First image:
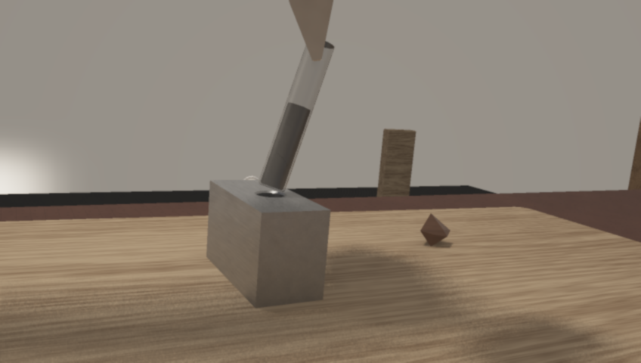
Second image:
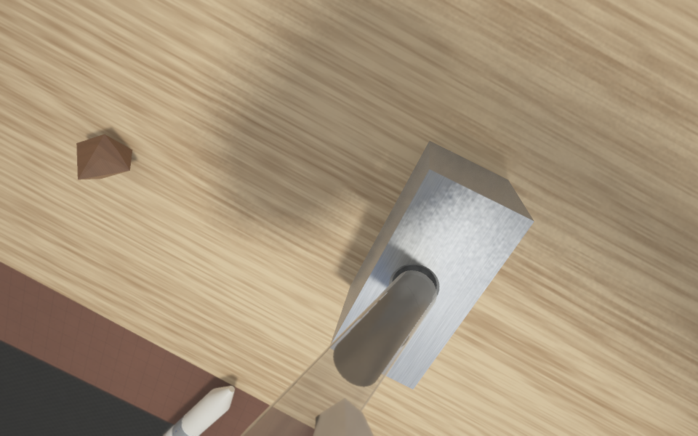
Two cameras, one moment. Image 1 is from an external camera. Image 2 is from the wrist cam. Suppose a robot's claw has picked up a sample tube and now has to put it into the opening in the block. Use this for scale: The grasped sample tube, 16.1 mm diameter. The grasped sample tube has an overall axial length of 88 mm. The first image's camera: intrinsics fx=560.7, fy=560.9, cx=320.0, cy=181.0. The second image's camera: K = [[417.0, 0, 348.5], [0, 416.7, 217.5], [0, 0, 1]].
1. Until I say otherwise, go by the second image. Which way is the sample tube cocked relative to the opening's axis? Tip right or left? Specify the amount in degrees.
17 deg right

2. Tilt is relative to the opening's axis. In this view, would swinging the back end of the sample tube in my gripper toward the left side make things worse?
Yes

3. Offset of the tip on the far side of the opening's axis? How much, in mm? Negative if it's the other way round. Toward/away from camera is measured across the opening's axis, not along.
-1

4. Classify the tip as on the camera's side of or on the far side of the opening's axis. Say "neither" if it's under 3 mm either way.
neither

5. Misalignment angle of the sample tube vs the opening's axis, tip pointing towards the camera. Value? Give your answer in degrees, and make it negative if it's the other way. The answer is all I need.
-6

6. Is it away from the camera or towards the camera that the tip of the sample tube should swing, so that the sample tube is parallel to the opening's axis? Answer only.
Towards

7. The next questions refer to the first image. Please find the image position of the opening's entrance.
[270, 194]

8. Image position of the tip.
[270, 187]

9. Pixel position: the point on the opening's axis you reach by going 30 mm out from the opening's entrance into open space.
[274, 142]

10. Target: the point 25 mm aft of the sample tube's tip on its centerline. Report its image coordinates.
[285, 146]

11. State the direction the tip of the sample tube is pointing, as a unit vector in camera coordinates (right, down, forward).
[-0.33, 0.94, -0.02]

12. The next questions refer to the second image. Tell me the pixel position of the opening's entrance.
[414, 286]

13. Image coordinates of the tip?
[415, 290]

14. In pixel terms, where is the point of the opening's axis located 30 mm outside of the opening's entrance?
[410, 336]

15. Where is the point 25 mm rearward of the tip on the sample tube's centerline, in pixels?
[390, 321]

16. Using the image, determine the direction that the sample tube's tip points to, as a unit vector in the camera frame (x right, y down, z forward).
[0.46, -0.24, 0.86]

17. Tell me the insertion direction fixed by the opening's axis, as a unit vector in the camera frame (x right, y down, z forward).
[0.18, -0.36, 0.92]

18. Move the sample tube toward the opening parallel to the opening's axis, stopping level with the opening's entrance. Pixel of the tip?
[416, 285]

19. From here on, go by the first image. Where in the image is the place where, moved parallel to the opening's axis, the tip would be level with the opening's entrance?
[270, 194]
